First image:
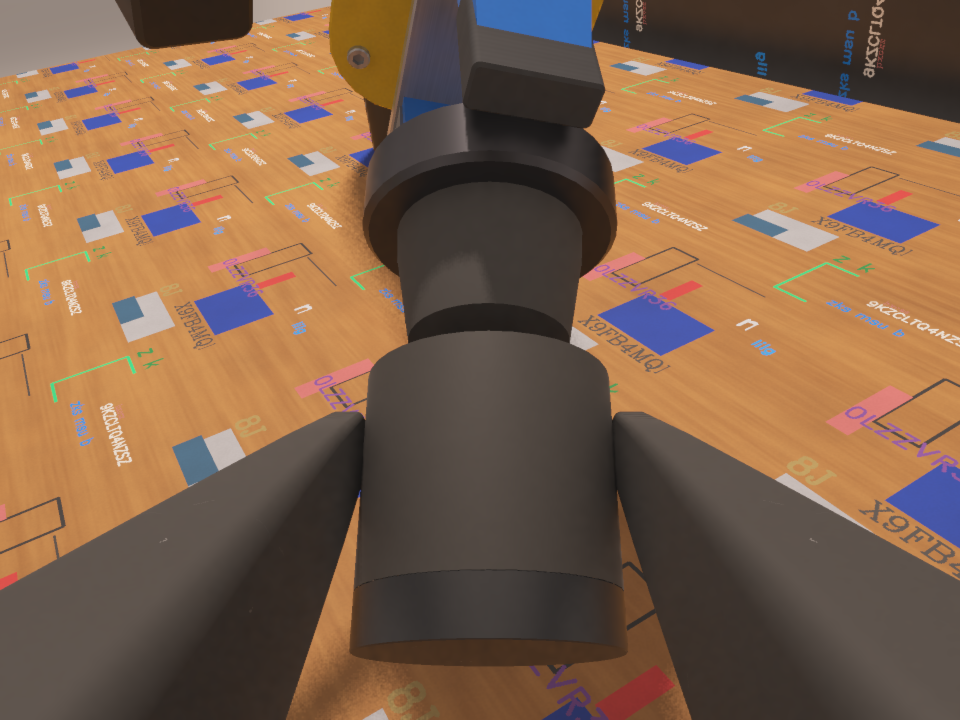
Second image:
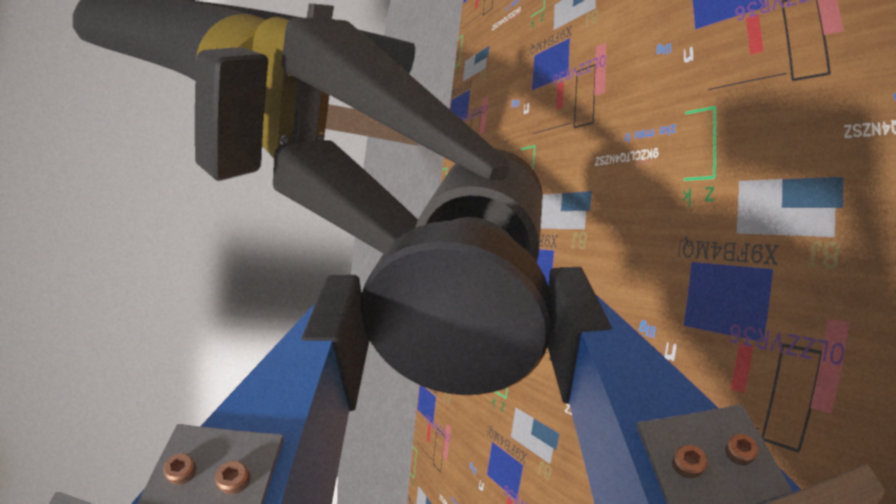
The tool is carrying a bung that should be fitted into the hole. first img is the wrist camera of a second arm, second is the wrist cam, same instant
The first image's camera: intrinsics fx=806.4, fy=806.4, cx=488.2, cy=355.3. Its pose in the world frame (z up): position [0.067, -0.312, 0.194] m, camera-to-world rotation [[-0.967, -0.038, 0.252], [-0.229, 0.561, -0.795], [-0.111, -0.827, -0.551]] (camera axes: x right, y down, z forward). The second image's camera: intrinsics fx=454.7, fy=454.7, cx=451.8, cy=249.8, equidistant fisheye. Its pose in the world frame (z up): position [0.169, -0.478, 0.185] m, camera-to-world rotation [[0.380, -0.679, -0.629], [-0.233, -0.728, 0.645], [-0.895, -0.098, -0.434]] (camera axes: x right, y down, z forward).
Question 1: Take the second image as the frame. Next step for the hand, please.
It's lined up and straight, so guide it straight in.
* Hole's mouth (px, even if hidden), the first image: x=488, y=385
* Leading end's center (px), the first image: x=488, y=343
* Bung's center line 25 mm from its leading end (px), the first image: x=490, y=204
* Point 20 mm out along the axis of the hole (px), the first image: x=488, y=265
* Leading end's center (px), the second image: x=473, y=259
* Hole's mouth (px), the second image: x=475, y=246
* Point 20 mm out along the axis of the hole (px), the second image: x=461, y=286
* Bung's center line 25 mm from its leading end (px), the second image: x=454, y=319
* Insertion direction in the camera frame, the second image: [0.20, -0.47, 0.86]
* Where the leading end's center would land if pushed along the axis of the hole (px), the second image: x=477, y=246
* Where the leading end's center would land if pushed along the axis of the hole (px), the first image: x=488, y=386
